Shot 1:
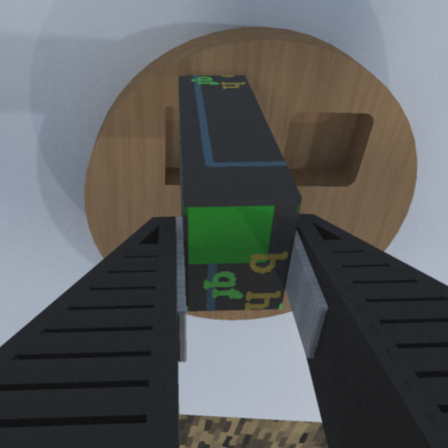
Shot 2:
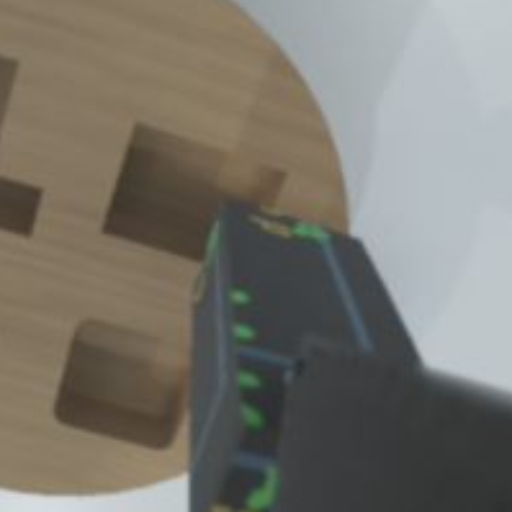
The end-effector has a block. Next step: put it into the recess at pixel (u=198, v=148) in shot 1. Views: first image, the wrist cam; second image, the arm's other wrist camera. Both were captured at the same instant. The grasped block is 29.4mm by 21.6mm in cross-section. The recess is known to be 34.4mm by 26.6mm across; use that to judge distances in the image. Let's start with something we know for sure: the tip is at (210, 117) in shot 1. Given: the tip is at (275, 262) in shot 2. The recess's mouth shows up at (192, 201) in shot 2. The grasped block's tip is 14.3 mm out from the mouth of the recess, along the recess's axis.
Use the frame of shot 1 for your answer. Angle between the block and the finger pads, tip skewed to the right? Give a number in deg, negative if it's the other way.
0
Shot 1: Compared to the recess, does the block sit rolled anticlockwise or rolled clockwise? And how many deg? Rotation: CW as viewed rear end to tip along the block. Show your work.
Across its tip, its midline runs from (181, 117) to (238, 116)
Matched to the recess, that would run from (181, 116) to (238, 118)
So it's rolled about 2° anticlockwise
Answer: 2° anticlockwise
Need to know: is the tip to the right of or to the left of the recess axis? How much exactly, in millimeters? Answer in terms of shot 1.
6.1 mm right
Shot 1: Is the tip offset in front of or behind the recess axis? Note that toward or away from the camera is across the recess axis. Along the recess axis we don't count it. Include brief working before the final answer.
Shot 1: tip at (210, 117), recess at (198, 148)
Shot 2: tip at (275, 262), recess at (192, 201)
Let g be the gap along the axis, d the offset away from shot 1's camera, and s the offset to the right in shot 1
s ≈ 6.1 mm
In shot 1 it looks -10.2 mm out along the axis: 0.45 g + 0.89 d - 0.04 s = -10.2
In shot 2 it looks 17.7 mm across the axis (right is positive): -1.0 d - 0.09 s = 17.7
Solving: g = 14.0 mm, d = -18.2 mm
Answer: In front
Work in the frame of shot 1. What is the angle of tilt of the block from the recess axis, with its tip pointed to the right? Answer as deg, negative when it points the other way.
0
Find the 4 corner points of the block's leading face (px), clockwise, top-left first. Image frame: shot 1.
(181, 77), (241, 76), (236, 152), (181, 153)
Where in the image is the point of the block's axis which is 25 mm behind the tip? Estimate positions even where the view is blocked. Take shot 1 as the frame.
(216, 150)
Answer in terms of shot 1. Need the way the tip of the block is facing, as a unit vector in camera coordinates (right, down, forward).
[-0.03, -0.58, 0.81]
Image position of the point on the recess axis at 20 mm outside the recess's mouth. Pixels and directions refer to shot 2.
(190, 234)
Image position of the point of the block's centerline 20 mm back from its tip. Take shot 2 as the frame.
(285, 306)
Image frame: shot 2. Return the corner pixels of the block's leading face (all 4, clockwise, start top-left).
(226, 200), (354, 240), (320, 320), (197, 286)
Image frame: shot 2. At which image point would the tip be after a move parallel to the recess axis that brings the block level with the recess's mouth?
(270, 237)
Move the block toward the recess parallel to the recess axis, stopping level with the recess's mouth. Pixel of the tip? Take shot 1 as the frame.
(207, 102)
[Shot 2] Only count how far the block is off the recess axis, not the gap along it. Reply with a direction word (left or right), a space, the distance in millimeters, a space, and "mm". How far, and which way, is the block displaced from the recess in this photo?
right 16.2 mm
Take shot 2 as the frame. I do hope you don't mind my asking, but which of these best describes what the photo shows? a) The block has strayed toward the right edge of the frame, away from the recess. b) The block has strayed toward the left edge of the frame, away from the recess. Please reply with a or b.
a
